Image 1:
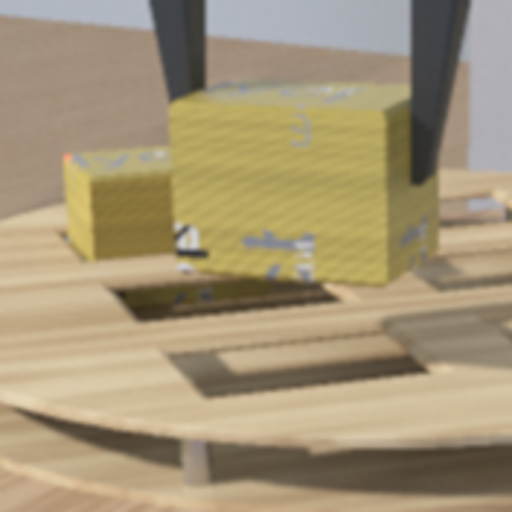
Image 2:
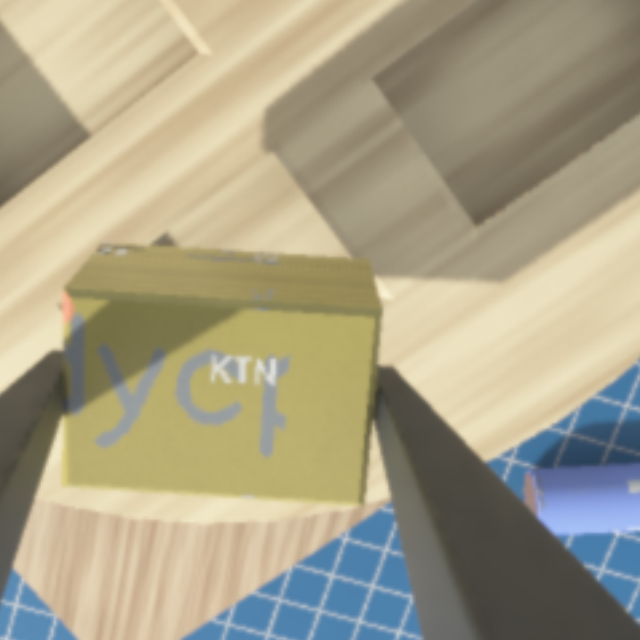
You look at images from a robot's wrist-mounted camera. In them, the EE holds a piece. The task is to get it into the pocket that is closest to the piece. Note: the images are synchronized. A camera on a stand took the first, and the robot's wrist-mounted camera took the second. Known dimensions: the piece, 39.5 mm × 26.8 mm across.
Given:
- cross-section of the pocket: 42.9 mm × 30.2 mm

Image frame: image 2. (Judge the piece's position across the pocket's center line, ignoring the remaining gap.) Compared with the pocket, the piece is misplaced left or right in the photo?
Right

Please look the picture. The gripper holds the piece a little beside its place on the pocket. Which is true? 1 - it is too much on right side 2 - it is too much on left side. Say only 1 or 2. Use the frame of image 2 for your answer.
1

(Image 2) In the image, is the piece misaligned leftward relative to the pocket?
No

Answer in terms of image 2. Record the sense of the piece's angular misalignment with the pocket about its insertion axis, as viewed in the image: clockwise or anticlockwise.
clockwise
